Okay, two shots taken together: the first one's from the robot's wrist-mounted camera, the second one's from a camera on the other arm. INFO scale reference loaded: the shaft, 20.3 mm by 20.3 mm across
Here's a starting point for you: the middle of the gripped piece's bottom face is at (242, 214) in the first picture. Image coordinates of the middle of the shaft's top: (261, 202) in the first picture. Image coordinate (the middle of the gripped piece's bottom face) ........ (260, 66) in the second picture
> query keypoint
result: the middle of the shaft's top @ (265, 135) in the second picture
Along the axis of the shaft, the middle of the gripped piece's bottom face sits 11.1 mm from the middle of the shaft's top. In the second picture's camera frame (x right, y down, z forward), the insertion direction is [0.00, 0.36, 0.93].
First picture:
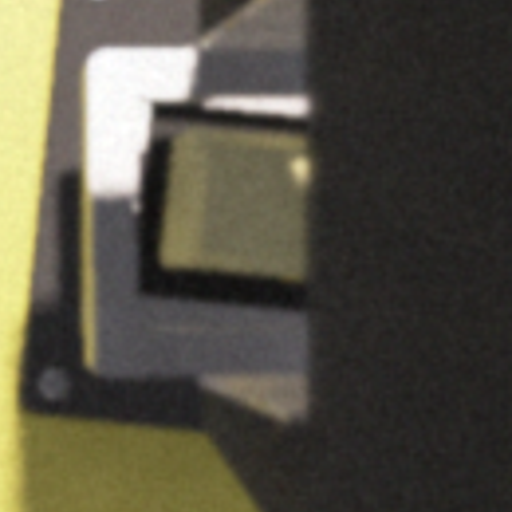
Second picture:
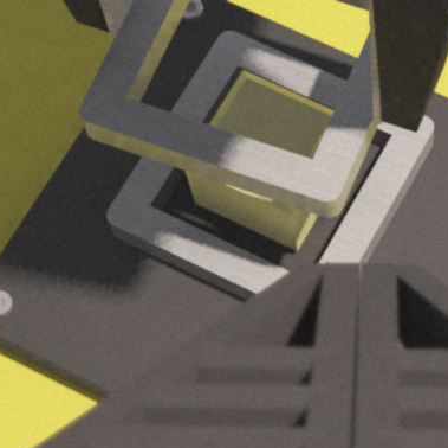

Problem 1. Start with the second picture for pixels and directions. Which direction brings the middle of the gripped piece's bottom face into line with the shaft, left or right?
Left

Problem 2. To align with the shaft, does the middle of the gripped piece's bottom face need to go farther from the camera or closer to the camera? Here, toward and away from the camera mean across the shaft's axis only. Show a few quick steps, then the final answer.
The second picture: leading end at (260, 66), shaft at (265, 135)
The first picture: leading end at (242, 214), shaft at (261, 202)
Let g be the gap along the axis, d the offset away from the second picture's camera, and s the offset to the right in the second picture
s ≈ 1.2 mm
In the second picture it looks 10.8 mm out along the axis: 0.49 g + 0.87 d = 10.8
In the first picture it looks -2.7 mm out along the axis: 0.29 g - 0.88 d - 0.36 s = -2.7
Solving: g = 11.0 mm, d = 6.2 mm
=> Closer

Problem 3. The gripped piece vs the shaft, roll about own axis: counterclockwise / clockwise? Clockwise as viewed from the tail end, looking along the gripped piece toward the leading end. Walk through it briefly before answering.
Across its leading end, its midline runs from (137, 26) to (386, 106)
Matched to the shaft, that would run from (144, 14) to (380, 119)
So it's rolled about 7° counterclockwise
=> Counterclockwise
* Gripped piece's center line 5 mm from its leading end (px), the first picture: (253, 213)
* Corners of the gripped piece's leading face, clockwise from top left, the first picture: (82, 59), (401, 54), (402, 370), (85, 373)
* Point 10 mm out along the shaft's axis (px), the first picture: (283, 198)
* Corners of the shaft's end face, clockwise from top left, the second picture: (246, 77), (332, 115), (285, 194), (198, 154)
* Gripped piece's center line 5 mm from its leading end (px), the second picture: (257, 49)
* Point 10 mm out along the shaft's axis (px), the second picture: (259, 104)
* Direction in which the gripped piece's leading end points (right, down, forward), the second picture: [0.00, 0.36, 0.93]
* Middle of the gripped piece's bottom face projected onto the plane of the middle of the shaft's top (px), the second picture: (267, 101)
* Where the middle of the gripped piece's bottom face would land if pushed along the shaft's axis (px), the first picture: (220, 217)

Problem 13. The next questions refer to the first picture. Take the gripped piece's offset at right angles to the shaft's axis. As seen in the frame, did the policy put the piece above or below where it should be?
Below
